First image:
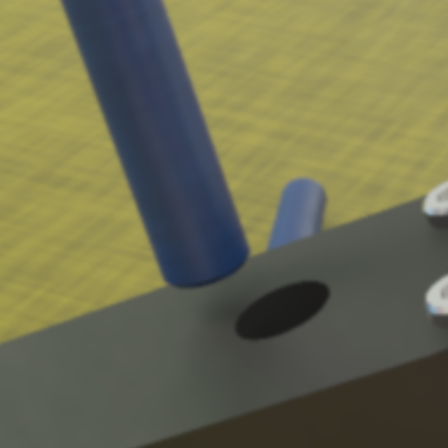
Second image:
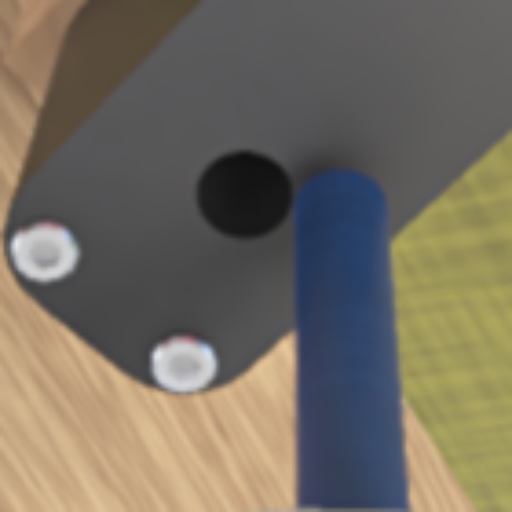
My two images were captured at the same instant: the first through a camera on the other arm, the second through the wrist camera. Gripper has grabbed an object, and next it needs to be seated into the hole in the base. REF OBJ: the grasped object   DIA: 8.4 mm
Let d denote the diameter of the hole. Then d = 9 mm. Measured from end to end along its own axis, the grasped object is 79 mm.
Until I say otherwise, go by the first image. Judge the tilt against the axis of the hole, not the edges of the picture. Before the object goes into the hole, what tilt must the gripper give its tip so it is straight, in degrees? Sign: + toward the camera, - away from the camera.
-3.1°
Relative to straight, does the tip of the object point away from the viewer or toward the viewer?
toward
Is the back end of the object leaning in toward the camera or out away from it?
away
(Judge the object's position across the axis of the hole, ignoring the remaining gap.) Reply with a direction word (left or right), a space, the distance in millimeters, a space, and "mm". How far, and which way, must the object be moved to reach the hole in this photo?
right 4 mm
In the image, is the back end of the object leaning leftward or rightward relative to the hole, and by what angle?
Rightward, 6.3°
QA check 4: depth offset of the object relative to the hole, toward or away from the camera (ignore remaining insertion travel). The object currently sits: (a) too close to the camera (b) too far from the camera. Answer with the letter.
b
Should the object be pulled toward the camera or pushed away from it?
pulled
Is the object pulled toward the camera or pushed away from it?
pushed
